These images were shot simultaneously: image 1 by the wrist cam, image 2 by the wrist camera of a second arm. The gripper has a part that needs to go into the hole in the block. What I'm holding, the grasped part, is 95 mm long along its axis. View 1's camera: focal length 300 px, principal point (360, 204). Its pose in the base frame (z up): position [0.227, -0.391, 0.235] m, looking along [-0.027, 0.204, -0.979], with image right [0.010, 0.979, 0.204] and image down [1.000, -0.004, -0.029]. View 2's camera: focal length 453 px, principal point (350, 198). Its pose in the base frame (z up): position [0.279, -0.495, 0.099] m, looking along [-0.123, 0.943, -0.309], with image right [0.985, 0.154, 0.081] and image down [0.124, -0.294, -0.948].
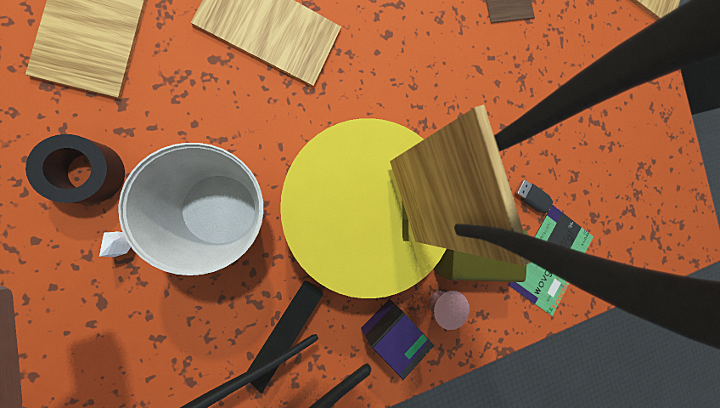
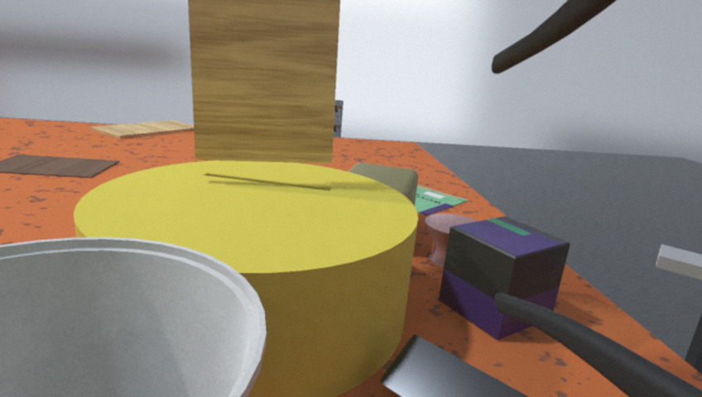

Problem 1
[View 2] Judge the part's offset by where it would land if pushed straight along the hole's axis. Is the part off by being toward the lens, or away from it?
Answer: Toward the lens, 3.6 mm.
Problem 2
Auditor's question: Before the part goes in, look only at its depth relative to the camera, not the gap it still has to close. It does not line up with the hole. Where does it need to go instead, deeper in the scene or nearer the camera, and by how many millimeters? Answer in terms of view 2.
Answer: Deeper in the scene, 3.6 mm
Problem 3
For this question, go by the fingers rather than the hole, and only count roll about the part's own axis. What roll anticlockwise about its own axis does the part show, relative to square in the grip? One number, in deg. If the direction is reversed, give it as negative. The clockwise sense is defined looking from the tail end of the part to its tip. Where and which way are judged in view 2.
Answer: 18
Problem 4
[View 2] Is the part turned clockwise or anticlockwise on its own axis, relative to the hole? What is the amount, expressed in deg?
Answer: 17 degrees anticlockwise
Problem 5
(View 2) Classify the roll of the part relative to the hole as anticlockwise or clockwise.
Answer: Anticlockwise
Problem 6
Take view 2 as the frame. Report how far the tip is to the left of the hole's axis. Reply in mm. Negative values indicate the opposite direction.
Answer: 0.9
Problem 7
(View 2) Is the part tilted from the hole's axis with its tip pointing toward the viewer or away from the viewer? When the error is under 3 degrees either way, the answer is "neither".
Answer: neither
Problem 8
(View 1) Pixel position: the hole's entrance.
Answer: (405, 200)
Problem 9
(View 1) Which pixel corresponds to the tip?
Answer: (405, 200)
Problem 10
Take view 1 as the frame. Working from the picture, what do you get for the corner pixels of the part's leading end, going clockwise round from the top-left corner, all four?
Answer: (389, 161), (395, 159), (420, 239), (415, 241)
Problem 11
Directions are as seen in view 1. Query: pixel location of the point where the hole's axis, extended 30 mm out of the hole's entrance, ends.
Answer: (423, 198)
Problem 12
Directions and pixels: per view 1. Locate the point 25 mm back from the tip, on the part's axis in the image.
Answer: (420, 198)
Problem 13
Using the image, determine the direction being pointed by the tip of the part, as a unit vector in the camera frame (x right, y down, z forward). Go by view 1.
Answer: [-0.19, 0.04, 0.98]
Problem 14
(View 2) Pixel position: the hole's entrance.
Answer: (267, 181)
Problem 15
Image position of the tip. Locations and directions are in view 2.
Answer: (265, 160)
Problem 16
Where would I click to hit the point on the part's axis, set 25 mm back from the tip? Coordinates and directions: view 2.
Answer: (265, 97)
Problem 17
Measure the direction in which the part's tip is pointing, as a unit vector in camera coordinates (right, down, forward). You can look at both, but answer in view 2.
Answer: [-0.07, 0.94, 0.32]
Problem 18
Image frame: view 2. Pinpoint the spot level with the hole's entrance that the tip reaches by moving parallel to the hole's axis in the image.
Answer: (264, 183)
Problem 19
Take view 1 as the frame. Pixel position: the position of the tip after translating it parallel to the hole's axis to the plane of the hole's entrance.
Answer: (400, 201)
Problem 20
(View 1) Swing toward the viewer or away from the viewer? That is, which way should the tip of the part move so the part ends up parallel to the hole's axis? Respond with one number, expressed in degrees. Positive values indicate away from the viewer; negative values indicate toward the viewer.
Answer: -1
